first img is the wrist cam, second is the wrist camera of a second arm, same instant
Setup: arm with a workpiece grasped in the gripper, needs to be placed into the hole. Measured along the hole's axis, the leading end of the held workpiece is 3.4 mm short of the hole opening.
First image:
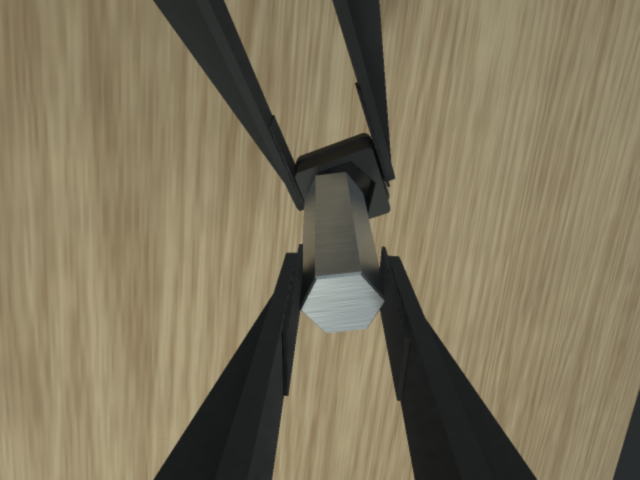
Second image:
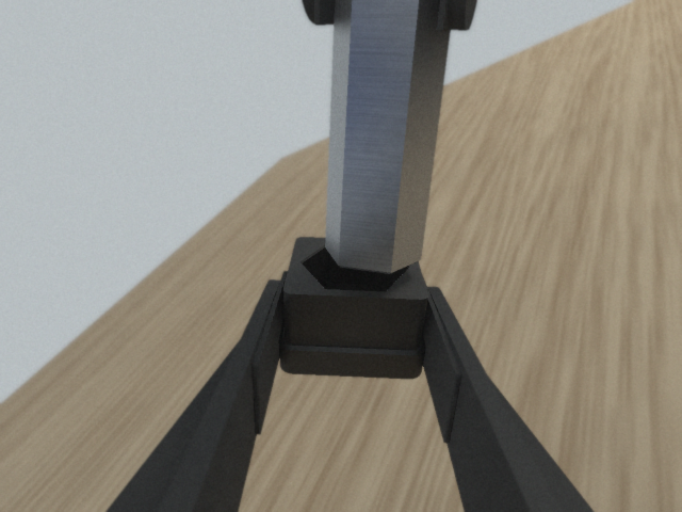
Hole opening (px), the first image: [343, 193]
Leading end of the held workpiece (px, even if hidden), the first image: [333, 196]
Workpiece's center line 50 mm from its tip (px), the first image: [339, 269]
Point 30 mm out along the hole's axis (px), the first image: [345, 222]
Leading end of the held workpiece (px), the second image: [371, 255]
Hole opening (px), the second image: [355, 264]
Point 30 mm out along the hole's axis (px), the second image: [362, 148]
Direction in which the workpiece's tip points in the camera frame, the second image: [-0.05, 0.93, 0.37]
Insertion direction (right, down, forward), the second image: [-0.04, 0.88, 0.48]
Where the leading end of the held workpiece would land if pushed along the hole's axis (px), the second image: [370, 267]
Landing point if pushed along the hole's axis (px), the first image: [333, 193]
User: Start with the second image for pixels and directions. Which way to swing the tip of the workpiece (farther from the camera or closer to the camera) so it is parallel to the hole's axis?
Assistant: Farther
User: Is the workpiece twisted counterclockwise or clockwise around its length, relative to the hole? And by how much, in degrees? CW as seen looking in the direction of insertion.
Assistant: Clockwise, 13 degrees
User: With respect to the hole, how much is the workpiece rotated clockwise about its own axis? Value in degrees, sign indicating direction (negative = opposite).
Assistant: 13
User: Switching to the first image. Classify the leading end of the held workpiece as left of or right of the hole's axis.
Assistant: Left
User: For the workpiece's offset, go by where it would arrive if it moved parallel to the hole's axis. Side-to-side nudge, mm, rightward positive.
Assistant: 4 mm
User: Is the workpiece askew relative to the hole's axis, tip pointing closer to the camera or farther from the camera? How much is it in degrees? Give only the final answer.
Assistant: Closer, 7 degrees
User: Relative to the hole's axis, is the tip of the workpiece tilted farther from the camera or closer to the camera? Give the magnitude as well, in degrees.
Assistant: Closer, 7 degrees
